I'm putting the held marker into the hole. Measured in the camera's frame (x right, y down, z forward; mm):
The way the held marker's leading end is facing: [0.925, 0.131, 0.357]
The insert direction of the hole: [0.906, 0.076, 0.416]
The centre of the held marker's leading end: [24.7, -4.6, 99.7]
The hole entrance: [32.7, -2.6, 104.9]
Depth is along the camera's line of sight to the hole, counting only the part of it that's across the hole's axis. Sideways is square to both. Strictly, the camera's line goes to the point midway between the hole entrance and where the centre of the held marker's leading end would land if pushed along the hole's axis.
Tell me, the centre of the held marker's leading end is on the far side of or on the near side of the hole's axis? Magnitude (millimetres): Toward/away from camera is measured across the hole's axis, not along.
1.2 mm to the near side
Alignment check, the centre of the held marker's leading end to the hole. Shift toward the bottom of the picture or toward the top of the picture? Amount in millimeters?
1.4 mm down
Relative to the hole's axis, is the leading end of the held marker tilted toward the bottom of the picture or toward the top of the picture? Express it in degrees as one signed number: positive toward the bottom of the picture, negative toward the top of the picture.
2.8
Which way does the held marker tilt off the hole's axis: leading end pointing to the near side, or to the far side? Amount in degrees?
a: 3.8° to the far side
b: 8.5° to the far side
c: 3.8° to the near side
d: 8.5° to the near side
c
